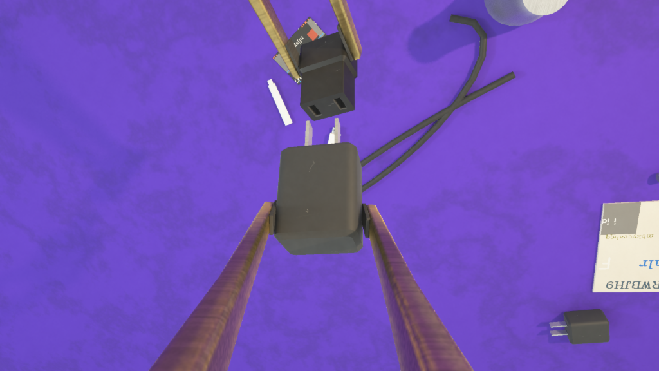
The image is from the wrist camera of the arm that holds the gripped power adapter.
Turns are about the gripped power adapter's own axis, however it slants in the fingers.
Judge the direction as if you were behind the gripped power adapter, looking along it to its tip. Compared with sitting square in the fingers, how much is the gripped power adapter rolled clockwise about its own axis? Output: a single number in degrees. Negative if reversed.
-13

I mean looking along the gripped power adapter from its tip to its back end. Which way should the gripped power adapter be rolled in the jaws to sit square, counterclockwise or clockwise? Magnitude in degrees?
13 degrees counterclockwise

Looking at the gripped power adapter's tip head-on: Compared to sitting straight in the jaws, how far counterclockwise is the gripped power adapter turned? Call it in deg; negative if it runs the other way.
-13

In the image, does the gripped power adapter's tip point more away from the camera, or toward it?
Away

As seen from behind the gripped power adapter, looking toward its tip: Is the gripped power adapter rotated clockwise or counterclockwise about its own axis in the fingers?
Counterclockwise
